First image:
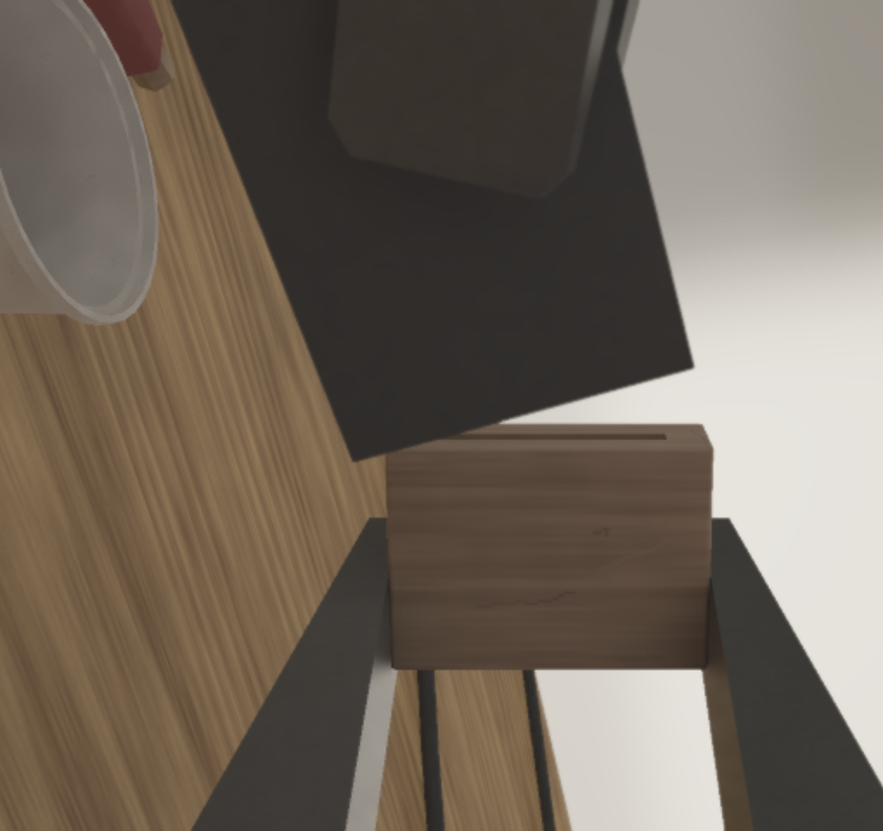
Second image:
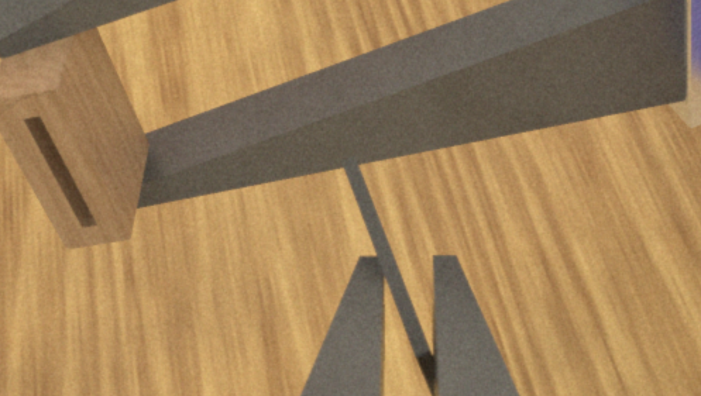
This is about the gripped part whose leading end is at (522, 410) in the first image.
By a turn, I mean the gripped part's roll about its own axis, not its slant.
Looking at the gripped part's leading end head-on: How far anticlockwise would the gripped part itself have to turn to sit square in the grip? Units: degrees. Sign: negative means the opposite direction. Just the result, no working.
+9
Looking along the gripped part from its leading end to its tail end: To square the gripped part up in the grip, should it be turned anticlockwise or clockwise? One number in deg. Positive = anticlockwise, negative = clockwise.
+9
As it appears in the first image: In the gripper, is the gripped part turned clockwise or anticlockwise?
anticlockwise
